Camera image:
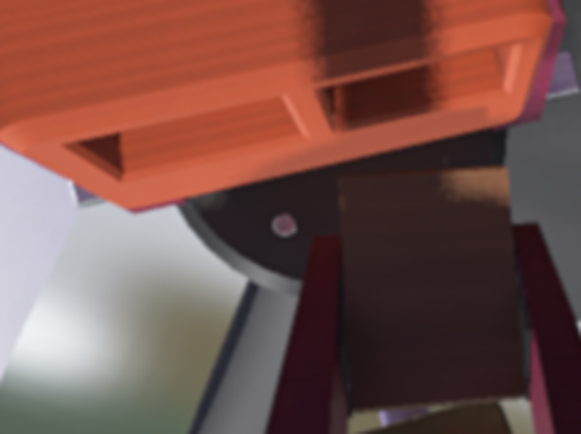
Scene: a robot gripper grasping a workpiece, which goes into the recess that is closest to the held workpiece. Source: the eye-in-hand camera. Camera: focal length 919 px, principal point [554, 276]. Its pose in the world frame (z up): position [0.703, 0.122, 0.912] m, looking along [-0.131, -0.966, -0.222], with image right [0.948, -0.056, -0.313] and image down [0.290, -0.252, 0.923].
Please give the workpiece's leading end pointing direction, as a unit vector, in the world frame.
[-0.38, 0.16, -0.91]

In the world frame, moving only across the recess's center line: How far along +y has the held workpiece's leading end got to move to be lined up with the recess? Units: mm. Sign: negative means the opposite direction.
-3

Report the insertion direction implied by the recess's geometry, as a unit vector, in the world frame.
[-0.54, 0.18, -0.82]

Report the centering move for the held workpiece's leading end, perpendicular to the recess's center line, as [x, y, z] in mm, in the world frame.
[1.7, -3.5, -1.9]

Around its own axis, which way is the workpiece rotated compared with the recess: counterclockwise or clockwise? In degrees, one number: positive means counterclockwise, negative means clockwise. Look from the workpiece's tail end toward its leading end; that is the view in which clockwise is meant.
0

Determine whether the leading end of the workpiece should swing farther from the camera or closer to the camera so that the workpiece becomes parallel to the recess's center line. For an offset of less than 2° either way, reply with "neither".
neither

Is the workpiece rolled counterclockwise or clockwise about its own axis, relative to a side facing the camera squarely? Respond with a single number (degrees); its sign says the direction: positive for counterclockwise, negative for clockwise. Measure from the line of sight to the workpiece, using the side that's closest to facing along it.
0

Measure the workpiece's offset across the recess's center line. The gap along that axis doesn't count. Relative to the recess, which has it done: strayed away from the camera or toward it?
toward
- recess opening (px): [421, 92]
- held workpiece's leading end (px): [424, 182]
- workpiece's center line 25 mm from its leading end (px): [437, 367]
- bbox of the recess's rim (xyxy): [321, 47, 515, 131]
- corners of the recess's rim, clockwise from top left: [321, 89], [515, 47], [504, 93], [338, 131]
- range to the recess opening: 13.3 cm
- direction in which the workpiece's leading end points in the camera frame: [-0.08, -0.99, 0.09]
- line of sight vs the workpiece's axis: 78°
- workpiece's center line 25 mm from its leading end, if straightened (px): [471, 361]
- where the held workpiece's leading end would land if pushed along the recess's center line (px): [400, 89]
